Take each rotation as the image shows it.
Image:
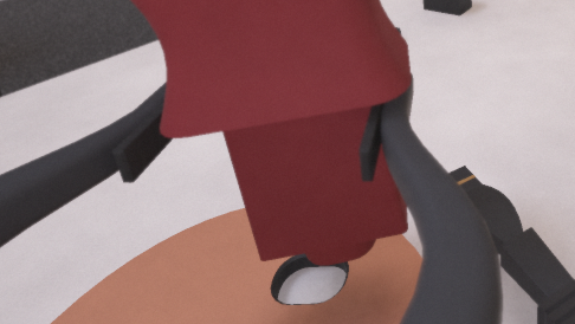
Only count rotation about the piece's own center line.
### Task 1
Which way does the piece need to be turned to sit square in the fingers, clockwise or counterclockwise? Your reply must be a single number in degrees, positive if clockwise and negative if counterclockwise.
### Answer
8
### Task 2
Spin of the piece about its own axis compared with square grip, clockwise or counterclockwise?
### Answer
counterclockwise
